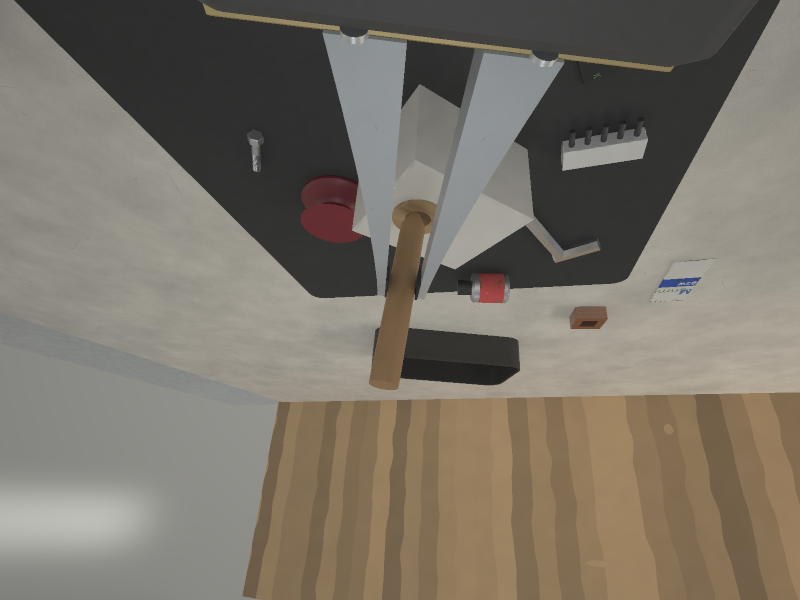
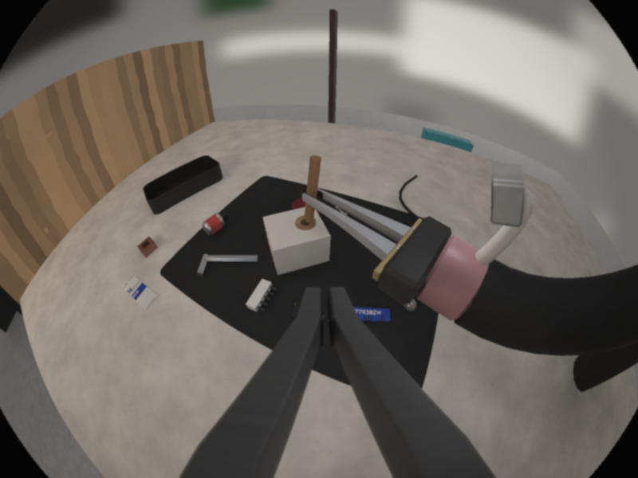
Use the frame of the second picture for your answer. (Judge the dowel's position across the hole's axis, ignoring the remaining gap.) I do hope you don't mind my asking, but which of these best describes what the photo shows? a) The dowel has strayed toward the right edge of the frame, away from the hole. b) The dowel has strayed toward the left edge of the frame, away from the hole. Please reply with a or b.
a
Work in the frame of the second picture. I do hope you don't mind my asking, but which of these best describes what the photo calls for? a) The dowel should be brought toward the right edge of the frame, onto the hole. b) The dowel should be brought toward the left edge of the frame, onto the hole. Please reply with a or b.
b
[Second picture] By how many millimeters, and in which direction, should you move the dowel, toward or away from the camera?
1.7 mm away from the camera
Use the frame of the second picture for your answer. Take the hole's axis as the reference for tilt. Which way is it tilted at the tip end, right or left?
left
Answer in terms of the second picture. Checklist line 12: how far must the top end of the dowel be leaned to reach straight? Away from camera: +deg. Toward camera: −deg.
-2°
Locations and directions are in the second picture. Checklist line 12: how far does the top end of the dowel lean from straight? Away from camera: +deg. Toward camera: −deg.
2°
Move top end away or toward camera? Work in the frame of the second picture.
toward
